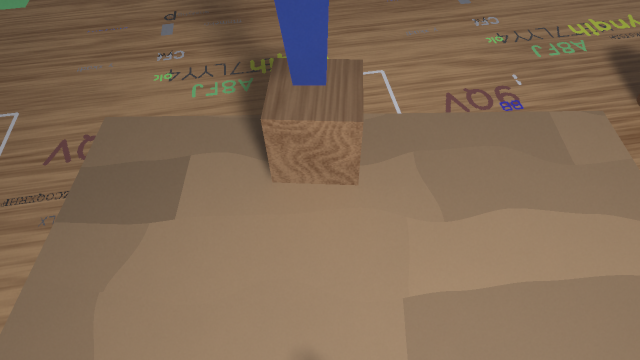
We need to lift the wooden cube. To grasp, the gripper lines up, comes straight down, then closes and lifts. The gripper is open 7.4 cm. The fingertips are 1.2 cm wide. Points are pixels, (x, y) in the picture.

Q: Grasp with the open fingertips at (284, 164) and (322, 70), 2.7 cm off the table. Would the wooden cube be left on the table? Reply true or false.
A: false
